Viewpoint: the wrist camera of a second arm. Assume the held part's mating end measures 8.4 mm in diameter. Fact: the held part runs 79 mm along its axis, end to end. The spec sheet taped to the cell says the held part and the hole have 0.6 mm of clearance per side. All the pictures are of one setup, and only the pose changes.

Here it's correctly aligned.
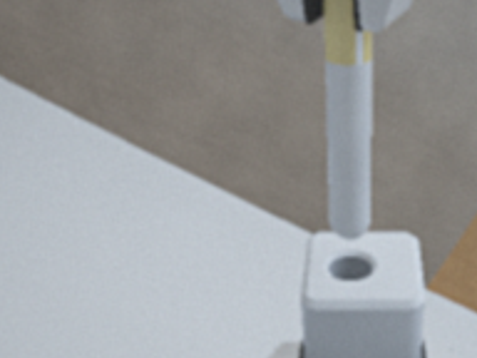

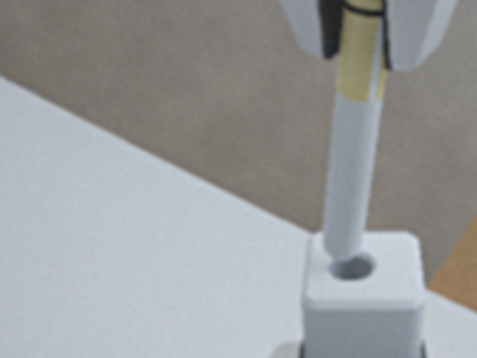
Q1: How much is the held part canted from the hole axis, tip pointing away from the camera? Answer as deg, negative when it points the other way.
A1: 5
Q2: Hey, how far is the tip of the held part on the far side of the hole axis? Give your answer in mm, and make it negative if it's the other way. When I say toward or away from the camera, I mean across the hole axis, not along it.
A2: -0.5
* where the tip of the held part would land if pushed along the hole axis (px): [340, 266]
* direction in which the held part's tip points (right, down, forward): [-0.11, 0.81, 0.57]
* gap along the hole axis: 2.7 mm

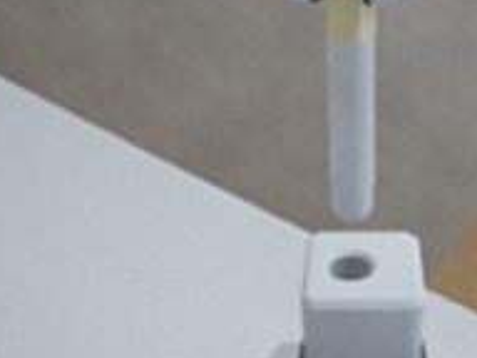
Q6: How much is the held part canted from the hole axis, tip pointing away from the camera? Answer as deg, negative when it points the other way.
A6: 0
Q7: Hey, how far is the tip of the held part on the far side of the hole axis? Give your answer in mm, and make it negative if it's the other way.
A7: -0.3
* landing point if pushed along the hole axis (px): [352, 265]
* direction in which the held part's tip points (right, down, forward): [0.00, 0.87, 0.50]
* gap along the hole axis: 11.8 mm

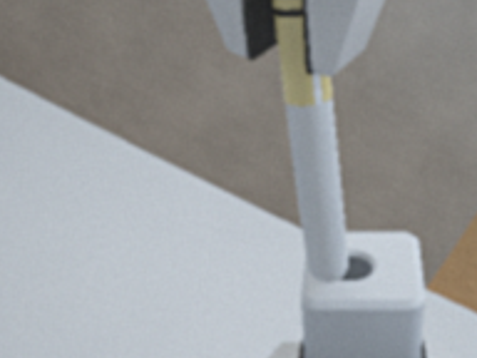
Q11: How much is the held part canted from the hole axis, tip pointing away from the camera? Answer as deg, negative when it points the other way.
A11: -3
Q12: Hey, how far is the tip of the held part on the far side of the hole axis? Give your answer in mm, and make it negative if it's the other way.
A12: -7.3
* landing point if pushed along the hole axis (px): [329, 286]
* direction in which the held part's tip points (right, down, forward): [0.08, 0.89, 0.46]
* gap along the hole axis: 1.8 mm

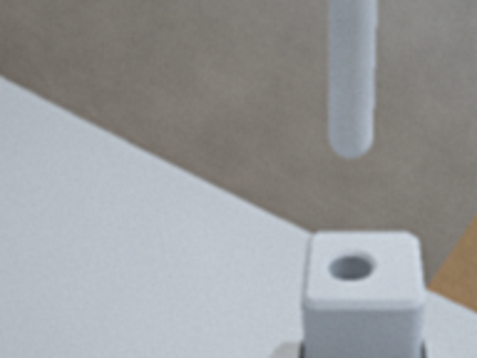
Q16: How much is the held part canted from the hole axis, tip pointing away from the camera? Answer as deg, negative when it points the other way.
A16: 5
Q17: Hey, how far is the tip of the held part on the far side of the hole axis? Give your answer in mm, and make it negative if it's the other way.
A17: 1.6
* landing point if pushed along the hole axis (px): [351, 260]
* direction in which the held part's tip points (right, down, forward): [-0.02, 0.82, 0.58]
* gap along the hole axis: 25.5 mm

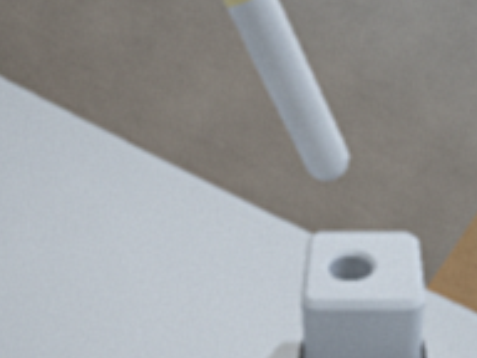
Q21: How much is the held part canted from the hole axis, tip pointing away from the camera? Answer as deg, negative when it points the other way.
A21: 2
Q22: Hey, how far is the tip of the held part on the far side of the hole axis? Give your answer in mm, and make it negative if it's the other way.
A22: -3.2
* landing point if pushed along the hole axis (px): [337, 274]
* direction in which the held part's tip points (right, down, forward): [0.36, 0.78, 0.51]
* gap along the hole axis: 23.4 mm
